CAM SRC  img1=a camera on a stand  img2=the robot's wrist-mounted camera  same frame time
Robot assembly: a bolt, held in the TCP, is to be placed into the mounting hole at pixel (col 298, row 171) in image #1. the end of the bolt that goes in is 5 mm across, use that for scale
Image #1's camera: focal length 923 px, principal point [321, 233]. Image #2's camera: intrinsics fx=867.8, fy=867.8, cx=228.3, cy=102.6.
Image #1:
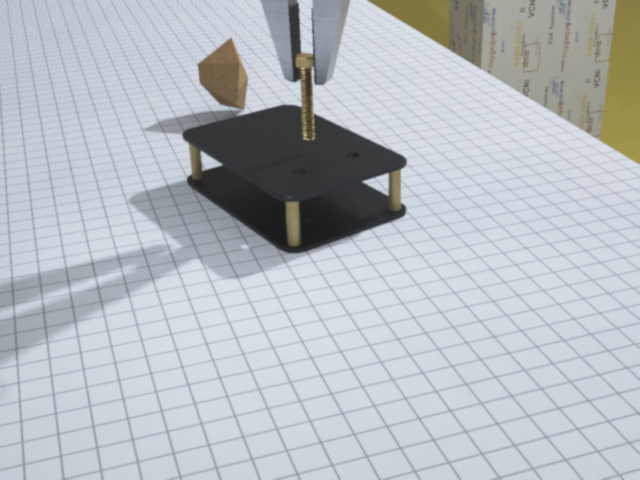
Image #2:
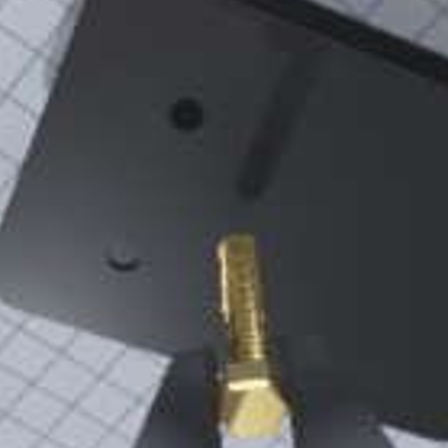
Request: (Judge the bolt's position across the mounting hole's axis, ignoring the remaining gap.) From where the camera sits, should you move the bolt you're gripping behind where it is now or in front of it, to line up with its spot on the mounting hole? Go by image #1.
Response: In front
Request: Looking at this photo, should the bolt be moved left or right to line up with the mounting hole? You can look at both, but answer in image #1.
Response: It should be moved left.
